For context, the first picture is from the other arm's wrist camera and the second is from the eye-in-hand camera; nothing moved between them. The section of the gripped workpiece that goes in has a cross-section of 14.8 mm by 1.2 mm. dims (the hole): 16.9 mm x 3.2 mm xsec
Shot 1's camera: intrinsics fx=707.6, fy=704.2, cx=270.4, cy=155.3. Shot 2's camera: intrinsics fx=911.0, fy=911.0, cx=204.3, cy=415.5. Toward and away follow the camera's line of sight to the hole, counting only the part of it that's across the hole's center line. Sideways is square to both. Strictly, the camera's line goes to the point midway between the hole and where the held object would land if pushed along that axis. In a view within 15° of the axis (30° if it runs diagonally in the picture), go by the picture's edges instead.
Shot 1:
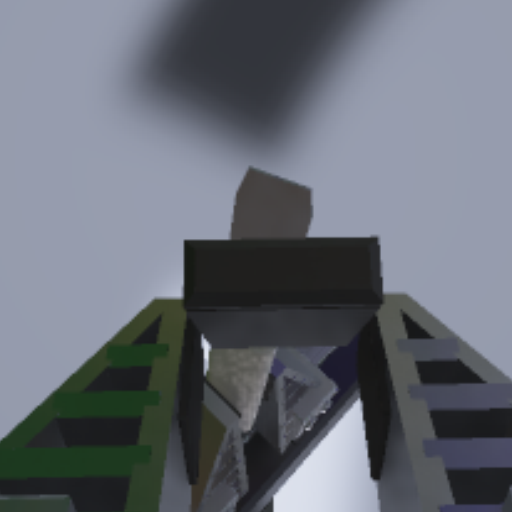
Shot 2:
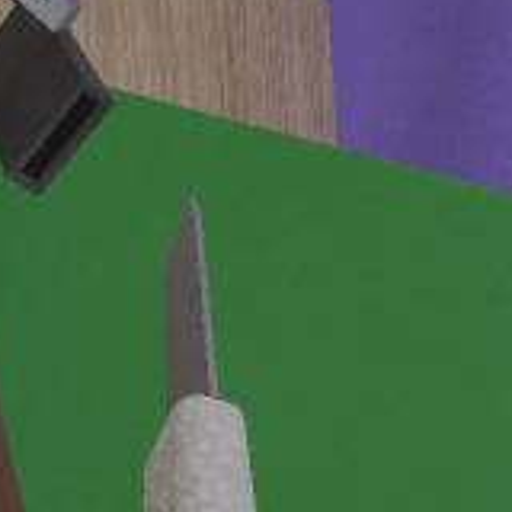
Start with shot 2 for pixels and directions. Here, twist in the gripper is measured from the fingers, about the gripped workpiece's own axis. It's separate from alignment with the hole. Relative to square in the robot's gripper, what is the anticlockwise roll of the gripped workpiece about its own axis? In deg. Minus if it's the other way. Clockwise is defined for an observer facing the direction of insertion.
-23

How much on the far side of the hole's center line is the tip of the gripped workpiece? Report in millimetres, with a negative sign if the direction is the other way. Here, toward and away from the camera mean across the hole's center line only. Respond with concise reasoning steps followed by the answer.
Tip at (180, 224), hole at (60, 140)
Gap along the axis ≈ 4.9 mm
Pushed straight in, it lands at (171, 210)
Its miss has a component of 116.2 px further from the camera
Scale that way ≈ 4.91 px/mm
Offset = 116.2 / 4.91 = 23.7 mm
=> 23.7

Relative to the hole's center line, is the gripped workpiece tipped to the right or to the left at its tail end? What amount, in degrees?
Left, 13 degrees

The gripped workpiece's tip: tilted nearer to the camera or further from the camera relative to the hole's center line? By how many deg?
Further, 14 degrees

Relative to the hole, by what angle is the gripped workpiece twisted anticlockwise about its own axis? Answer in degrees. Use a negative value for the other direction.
22
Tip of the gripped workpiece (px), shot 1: (280, 178)
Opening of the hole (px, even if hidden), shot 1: (278, 324)
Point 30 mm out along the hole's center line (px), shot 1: (276, 345)
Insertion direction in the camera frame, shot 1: [0.00, -0.36, -0.93]
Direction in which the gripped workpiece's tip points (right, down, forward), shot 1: [0.12, -0.63, -0.77]
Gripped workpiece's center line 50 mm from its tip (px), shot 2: (190, 393)
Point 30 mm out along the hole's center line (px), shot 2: (111, 240)
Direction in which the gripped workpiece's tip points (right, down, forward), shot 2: [-0.05, -0.63, 0.78]
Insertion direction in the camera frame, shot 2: [-0.35, -0.68, 0.65]
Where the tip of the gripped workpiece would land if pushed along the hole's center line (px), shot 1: (280, 168)
